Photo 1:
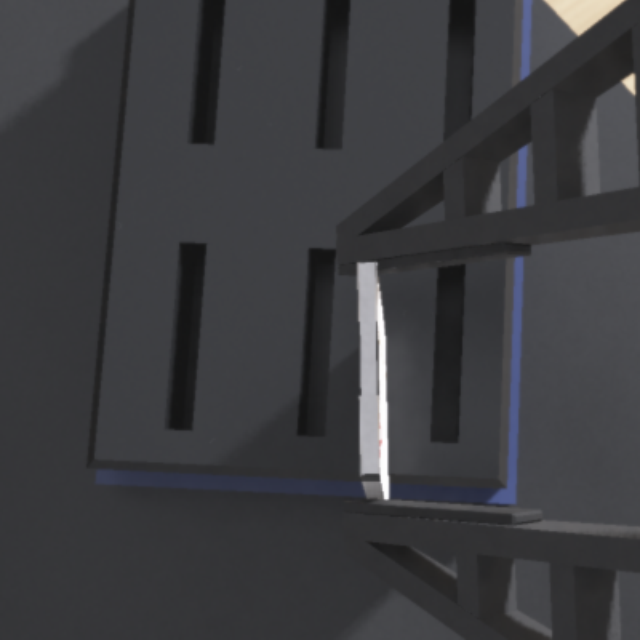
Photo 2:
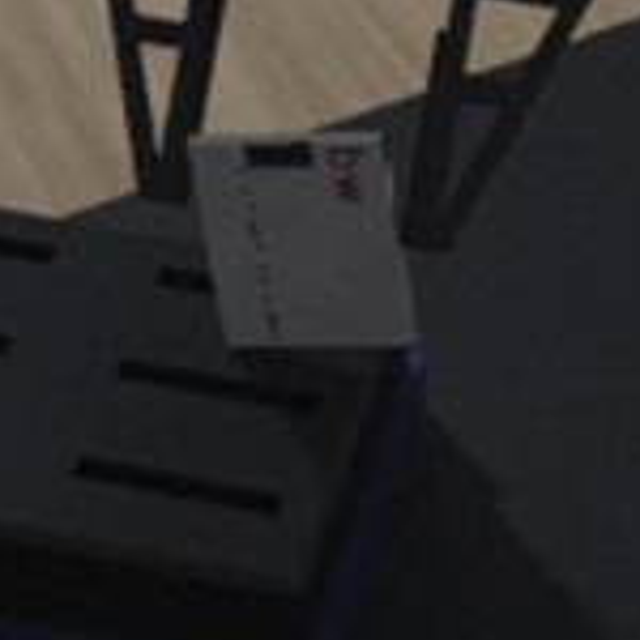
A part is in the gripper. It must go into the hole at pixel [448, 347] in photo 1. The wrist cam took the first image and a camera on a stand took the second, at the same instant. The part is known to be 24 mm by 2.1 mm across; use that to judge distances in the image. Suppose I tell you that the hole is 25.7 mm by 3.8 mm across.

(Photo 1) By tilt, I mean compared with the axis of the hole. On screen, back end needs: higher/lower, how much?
Lower, 9°
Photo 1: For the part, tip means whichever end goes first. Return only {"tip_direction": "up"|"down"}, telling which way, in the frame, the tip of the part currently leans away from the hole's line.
{"tip_direction": "down"}
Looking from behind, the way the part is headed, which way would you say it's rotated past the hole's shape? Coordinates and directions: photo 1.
Counterclockwise.
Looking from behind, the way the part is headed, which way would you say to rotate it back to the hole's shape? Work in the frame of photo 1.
Clockwise.
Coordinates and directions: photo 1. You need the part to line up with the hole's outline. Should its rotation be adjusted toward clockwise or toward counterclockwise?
It should be adjusted toward clockwise.
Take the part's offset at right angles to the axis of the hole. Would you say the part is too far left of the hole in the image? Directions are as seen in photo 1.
Yes
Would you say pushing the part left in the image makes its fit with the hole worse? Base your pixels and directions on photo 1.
Yes
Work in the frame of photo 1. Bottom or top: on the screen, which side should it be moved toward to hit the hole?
top
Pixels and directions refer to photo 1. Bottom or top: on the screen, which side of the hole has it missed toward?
bottom
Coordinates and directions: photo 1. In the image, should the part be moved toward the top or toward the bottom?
Top
